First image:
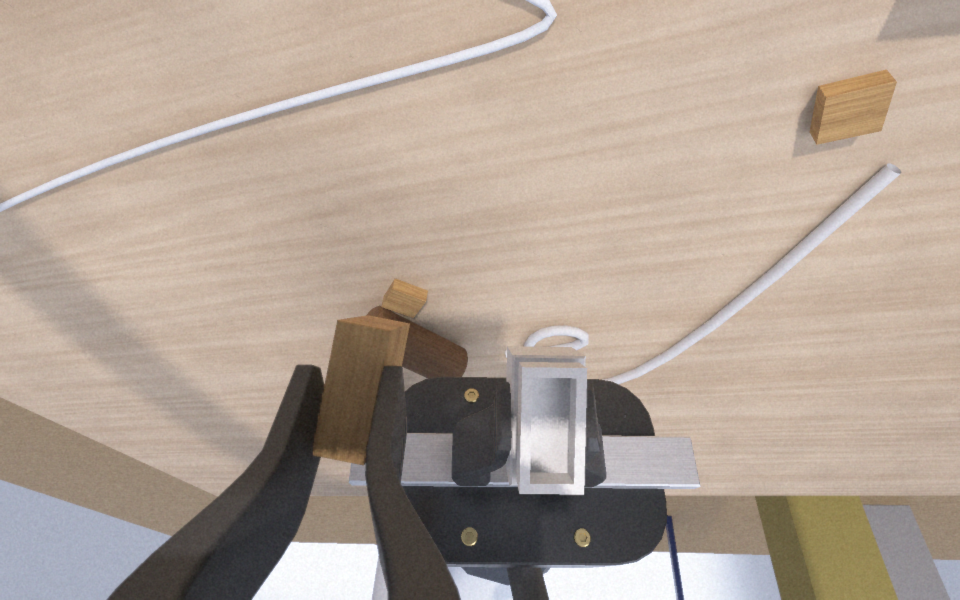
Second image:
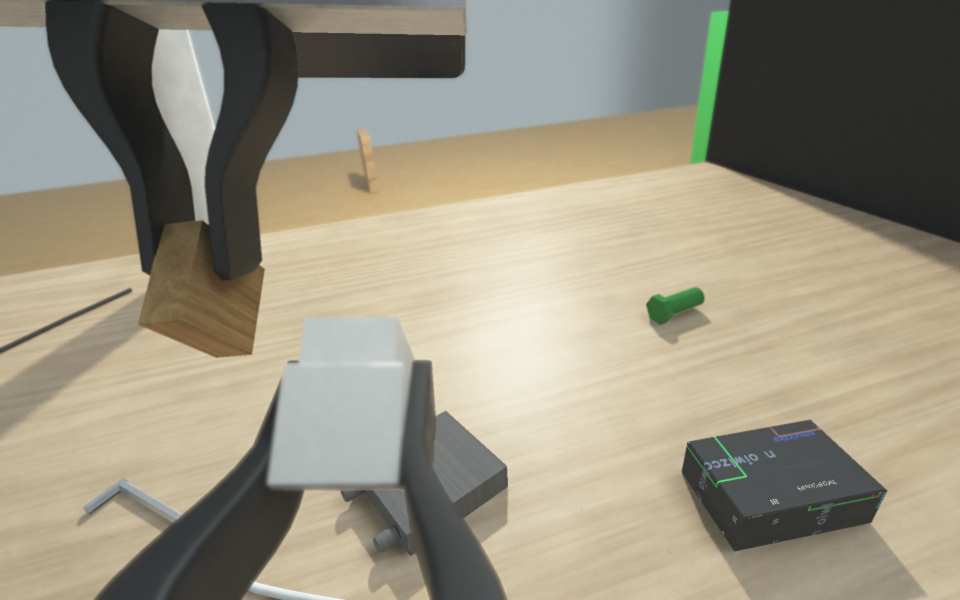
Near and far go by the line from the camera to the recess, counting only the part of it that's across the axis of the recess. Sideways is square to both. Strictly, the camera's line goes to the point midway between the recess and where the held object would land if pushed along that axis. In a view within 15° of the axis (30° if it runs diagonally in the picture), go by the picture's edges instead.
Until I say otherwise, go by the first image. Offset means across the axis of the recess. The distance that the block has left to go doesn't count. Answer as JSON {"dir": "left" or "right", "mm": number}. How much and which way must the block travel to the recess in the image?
{"dir": "right", "mm": 36.1}
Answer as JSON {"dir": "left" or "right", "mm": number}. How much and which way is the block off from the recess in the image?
{"dir": "left", "mm": 36.1}
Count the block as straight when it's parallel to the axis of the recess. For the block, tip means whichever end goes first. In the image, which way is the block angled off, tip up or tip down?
Tip down
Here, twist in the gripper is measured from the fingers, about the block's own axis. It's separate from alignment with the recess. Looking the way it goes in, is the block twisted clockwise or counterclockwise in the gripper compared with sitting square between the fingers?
It's twisted clockwise in the gripper.
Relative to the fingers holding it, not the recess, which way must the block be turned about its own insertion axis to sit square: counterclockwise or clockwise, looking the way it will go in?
Counterclockwise
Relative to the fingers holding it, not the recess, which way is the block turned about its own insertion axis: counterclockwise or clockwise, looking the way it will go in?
Clockwise
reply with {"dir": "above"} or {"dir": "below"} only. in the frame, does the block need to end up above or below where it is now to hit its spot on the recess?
{"dir": "below"}
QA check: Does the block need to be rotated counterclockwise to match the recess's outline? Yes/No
Yes
